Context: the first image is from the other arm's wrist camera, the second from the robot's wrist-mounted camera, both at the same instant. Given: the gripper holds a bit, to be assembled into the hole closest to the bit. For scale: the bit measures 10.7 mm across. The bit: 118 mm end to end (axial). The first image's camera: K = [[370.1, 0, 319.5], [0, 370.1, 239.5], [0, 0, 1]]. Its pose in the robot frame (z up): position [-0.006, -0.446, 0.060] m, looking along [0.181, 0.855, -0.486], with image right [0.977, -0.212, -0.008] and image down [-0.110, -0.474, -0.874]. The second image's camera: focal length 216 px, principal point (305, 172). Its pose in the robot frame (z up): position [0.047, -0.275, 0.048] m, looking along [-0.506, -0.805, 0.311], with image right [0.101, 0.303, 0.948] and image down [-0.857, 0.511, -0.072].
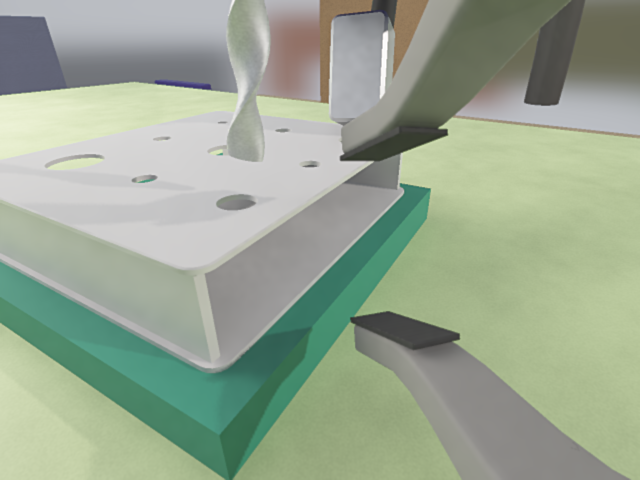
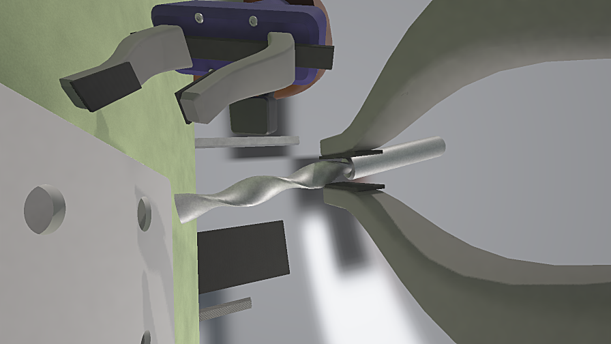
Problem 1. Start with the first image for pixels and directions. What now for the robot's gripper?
Tilt the bit's tail end 7 deg left and 5 deg away from the camera, pivoting on its leading end. Move the bit 3.9 mm left and 4.4 mm towards the camera. Then guide it straight in.
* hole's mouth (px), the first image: (236, 201)
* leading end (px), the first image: (245, 157)
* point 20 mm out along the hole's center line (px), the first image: (228, 132)
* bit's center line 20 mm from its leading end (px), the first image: (247, 83)
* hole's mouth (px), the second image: (144, 213)
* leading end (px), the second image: (178, 209)
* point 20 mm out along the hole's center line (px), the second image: (208, 206)
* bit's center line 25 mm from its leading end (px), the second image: (253, 191)
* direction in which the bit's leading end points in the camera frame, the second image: [-0.93, 0.22, -0.31]
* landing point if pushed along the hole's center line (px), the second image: (137, 213)
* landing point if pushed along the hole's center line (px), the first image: (249, 195)
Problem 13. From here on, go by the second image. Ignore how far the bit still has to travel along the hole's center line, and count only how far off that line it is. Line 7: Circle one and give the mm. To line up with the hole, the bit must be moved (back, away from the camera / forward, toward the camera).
Back, away from the camera, 5.9 mm
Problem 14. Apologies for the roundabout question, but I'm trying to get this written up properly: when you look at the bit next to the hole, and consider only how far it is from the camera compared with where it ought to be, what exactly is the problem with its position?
It's too close to the camera
